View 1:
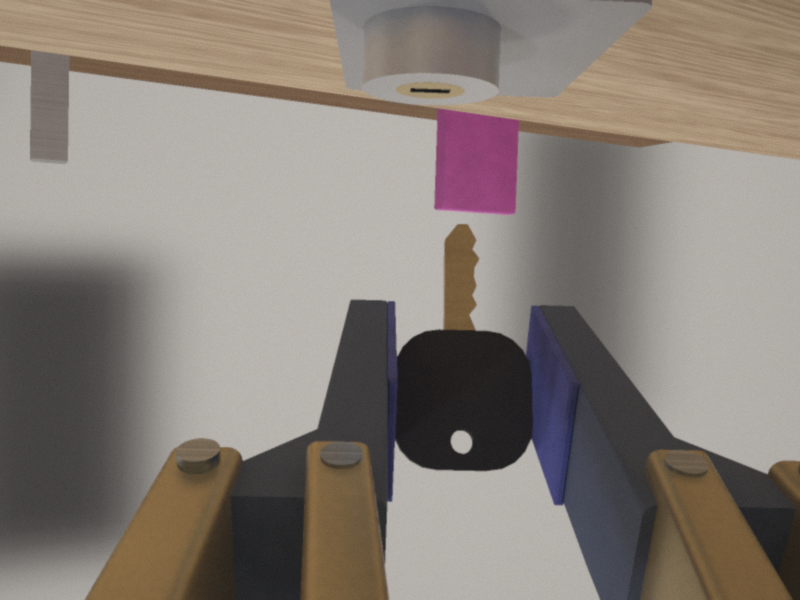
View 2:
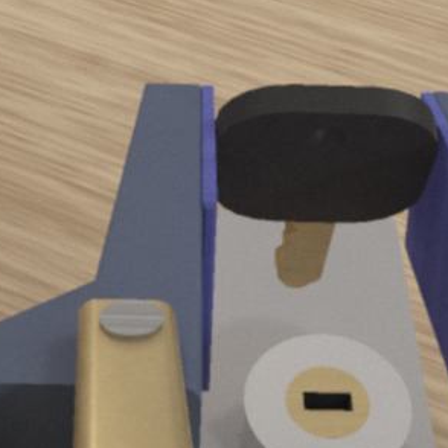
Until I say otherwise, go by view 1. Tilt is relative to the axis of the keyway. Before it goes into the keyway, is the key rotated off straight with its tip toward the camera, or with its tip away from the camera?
It's rotated with its tip away from the camera.
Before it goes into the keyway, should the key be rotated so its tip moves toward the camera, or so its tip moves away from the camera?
It should be rotated so its tip moves toward the camera.
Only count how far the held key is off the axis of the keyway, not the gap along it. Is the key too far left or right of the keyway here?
right
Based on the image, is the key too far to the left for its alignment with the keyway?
No
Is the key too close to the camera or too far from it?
Too far
